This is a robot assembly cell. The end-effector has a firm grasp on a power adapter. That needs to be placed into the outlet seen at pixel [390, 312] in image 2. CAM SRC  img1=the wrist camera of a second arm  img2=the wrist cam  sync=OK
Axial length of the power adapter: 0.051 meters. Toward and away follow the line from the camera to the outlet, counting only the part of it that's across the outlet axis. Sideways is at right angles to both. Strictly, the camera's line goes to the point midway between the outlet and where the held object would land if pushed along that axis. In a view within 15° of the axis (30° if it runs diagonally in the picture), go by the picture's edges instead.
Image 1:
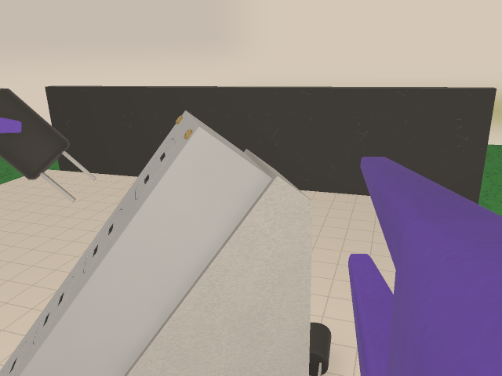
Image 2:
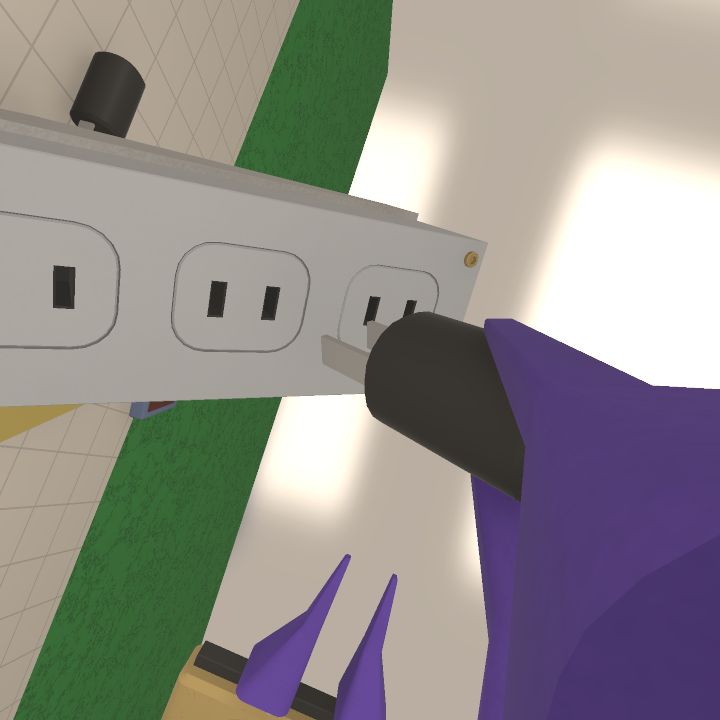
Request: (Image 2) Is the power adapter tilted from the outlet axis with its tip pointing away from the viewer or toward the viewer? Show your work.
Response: If it were straight, the power adapter would be seen about 37° from end-on
It's seen about 43° from end-on
Its rear end leans 43 - 37 = 6° away from the viewer, so its tip points toward the viewer
Answer: Toward
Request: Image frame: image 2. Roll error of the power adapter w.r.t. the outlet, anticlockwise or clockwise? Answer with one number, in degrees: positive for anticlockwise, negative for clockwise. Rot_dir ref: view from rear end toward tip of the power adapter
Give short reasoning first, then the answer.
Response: Across its tip, its midline runs from (346, 327) to (347, 354)
Matched to the outlet, that would run from (349, 327) to (344, 354)
So it's rolled about 14° anticlockwise
Answer: 14
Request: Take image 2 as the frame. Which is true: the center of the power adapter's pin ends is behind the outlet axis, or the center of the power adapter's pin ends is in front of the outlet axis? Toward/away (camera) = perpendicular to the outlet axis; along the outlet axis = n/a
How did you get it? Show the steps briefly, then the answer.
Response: Image 2: tip at (346, 341), outlet at (390, 312)
Image 1: tip at (85, 190), outlet at (154, 168)
Let g be the gap along the axis, d the offset away from image 2's camera, and s the offset downward in image 2
s ≈ 11.7 mm
In image 2 it looks -5.0 mm out along the axis: 0.64 g + 0.77 d - 0.05 s = -5.0
In image 1 it looks 19.7 mm out along the axis: 0.98 g - 0.1 d - 0.14 s = 19.7
Solving: g = 19.5 mm, d = -22.0 mm
Answer: In front
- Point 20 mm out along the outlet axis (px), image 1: (115, 143)
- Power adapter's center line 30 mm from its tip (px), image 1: (28, 142)
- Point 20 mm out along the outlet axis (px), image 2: (435, 339)
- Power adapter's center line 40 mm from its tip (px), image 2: (502, 408)
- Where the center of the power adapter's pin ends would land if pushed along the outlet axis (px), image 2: (309, 311)
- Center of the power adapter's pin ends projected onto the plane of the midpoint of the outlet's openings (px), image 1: (123, 212)
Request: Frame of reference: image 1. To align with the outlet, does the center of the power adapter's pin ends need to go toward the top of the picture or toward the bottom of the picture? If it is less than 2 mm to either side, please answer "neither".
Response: Up
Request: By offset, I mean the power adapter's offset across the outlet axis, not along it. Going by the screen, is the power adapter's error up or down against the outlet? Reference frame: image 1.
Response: The error is down on the screen.
